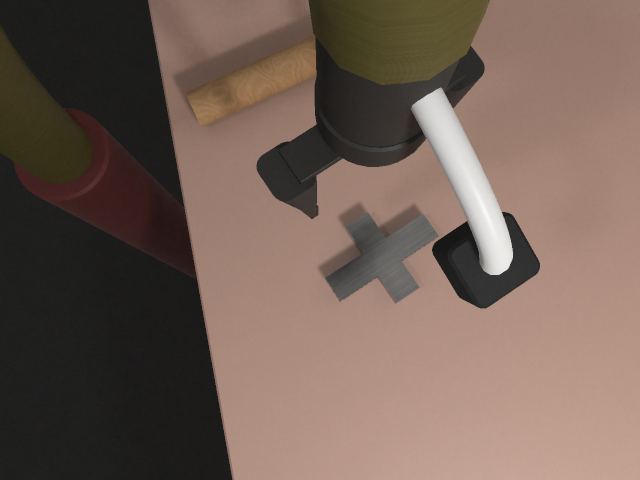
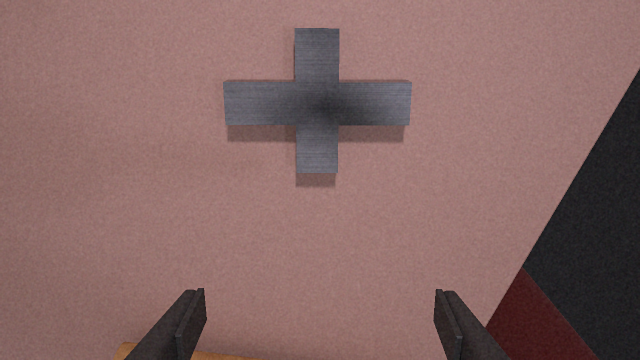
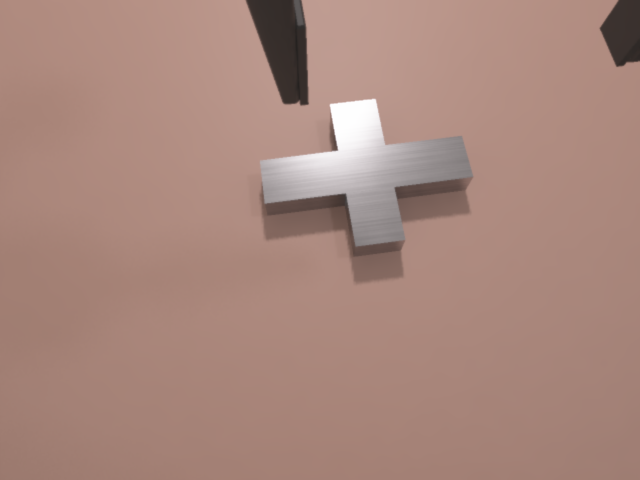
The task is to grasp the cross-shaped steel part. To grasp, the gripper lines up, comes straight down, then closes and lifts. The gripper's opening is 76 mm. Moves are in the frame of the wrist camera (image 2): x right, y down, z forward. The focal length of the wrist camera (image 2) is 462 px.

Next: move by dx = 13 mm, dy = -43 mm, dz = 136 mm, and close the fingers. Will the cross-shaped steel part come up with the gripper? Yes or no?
No

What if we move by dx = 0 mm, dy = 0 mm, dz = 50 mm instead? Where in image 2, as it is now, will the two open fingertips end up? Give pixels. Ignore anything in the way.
(234, 273) and (405, 273)

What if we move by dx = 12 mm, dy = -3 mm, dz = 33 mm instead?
(256, 273) and (444, 274)
